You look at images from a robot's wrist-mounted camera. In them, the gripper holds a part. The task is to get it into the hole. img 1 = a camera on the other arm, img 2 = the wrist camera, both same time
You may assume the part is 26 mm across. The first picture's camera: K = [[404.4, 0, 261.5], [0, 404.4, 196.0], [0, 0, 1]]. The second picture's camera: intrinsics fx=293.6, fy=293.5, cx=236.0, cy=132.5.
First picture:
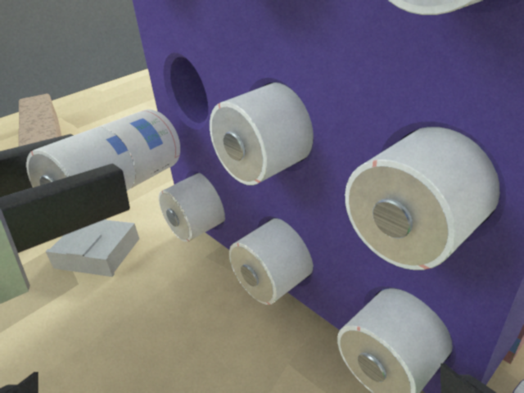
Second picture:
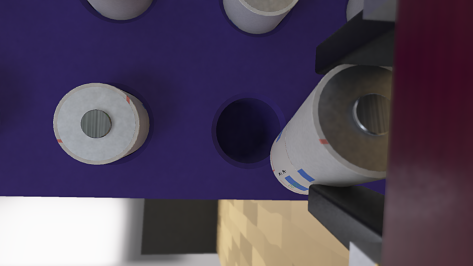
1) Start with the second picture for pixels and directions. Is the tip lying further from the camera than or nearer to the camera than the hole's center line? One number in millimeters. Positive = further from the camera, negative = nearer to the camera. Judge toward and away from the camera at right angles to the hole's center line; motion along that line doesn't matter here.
20
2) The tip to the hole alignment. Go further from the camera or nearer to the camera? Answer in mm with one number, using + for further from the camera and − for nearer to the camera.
-20
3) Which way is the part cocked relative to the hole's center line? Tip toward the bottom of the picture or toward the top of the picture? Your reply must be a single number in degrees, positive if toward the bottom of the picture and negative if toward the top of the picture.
16
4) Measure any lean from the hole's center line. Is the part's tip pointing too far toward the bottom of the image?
Yes
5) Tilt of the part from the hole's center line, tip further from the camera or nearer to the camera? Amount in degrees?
further, 9°
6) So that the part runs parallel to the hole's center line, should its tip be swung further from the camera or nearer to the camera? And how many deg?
nearer, 9°
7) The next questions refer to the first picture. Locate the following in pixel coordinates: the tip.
[157, 139]
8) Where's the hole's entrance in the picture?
[184, 92]
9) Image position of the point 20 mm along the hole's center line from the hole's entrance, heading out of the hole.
[140, 107]
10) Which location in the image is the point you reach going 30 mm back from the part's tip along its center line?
[100, 164]
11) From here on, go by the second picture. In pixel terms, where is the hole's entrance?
[249, 130]
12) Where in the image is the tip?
[304, 158]
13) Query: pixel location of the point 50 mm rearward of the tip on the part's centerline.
[373, 115]
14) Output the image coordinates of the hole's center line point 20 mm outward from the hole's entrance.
[261, 132]
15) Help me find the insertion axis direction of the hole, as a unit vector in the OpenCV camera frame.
[-0.15, -0.03, 0.99]
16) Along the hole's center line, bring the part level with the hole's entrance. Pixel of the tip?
[293, 155]
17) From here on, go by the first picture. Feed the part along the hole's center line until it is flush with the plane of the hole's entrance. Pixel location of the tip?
[180, 129]
